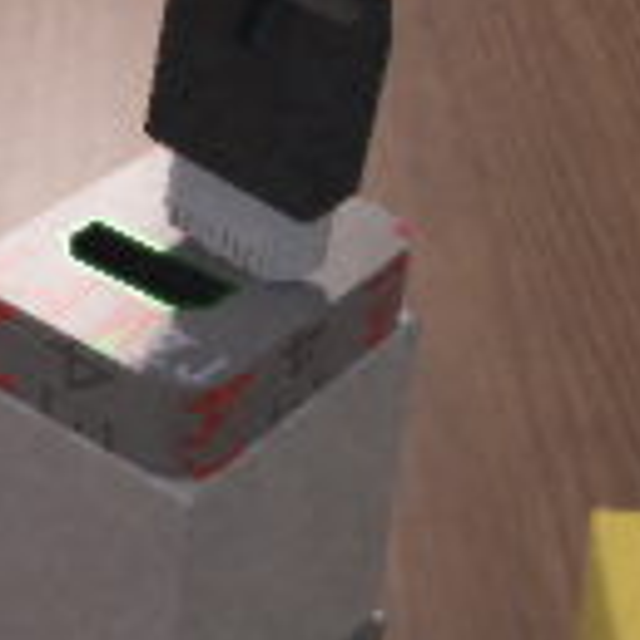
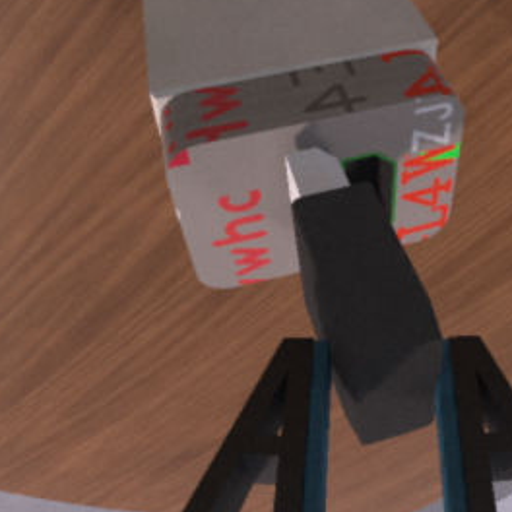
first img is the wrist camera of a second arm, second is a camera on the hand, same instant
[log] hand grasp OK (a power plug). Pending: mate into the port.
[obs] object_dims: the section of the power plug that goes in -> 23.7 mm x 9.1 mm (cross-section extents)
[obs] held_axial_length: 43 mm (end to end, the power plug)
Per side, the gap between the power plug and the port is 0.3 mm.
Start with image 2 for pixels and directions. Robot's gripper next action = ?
Tilt the power plug's back end 5 degrees further from the camera, pivoting on its tip. Shift the power plug 9.2 mm to the right and 9.5 mm further from the camera. Then slide it straight in.
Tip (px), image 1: x=235, y=239
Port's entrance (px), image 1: x=141, y=267
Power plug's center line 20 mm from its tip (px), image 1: x=258, y=117
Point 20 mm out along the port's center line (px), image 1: x=152, y=139
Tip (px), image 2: x=315, y=198
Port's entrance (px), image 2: x=368, y=199
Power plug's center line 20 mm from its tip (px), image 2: x=348, y=280
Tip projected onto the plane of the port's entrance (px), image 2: x=311, y=188
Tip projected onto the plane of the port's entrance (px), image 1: x=233, y=255
